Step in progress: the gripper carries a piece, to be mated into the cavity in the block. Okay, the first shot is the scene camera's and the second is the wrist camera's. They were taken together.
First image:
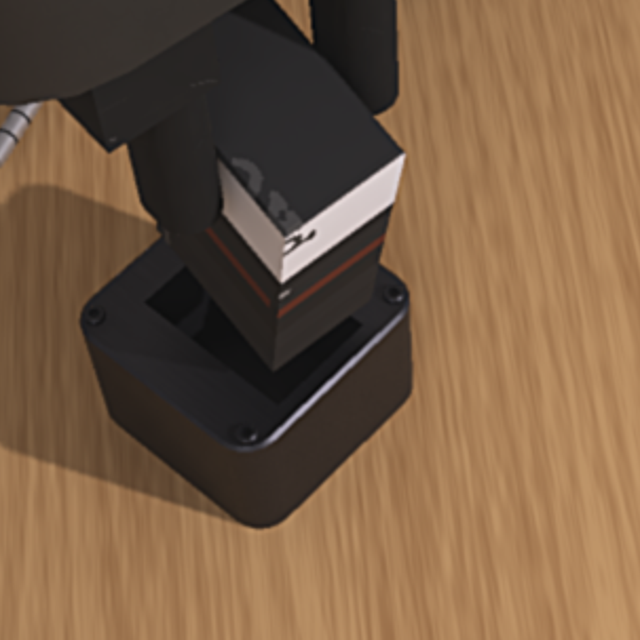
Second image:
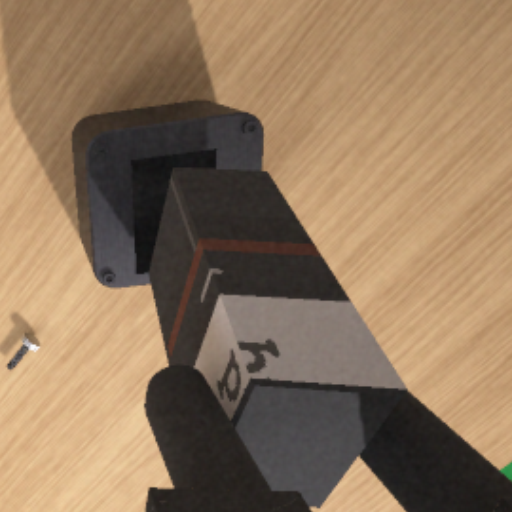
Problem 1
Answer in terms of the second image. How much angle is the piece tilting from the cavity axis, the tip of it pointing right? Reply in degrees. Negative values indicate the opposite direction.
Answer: 4
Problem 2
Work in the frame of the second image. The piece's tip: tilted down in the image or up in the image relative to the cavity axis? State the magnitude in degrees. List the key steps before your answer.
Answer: Tip at (202, 224)
50 mm back along its center line: (243, 329)
If it were straight, that would be at (270, 287)
The difference has a component of 46.5 px down in the image
At about 3.45 px/mm, that's 46.5 / 3.45 = 13.5 mm
Its rear end leans asin(13.5 / 50) = 16° that way, so its tip points up in the image
So: up, 16°
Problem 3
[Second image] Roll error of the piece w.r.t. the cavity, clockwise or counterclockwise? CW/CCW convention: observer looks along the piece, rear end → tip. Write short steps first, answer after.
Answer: Across its tip, its midline runs from (162, 222) to (243, 226)
Matched to the cavity, that would run from (161, 227) to (244, 221)
So it's rolled about 9° clockwise
So: clockwise
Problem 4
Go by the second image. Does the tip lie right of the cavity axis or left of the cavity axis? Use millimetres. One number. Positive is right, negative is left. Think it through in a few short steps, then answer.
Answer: Tip at (202, 224), cavity at (174, 214)
Gap along the axis ≈ 13.7 mm
Pushed straight in, it lands at (189, 212)
Its miss has a component of 14.9 px right
Scale that way ≈ 2.74 px/mm
Offset = 14.9 / 2.74 = 5.4 mm
So: 5.4
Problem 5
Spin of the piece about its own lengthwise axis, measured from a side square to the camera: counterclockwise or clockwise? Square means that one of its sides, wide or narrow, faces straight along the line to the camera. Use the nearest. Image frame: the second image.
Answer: clockwise
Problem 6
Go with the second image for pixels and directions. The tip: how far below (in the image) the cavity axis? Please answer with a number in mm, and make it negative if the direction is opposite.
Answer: -0.8
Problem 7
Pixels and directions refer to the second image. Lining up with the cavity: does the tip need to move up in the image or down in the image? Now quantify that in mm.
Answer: down, 0.8 mm
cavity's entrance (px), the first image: (252, 313)
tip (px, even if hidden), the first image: (263, 266)
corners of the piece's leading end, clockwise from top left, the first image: (162, 232), (253, 168), (364, 300), (273, 367)
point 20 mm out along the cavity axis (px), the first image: (244, 265)
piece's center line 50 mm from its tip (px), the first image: (268, 183)
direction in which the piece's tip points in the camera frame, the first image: [-0.09, 0.25, 0.96]
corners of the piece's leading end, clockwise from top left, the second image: (175, 168), (262, 172), (226, 274), (151, 269)
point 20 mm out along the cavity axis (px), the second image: (192, 232)
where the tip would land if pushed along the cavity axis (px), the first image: (268, 299)
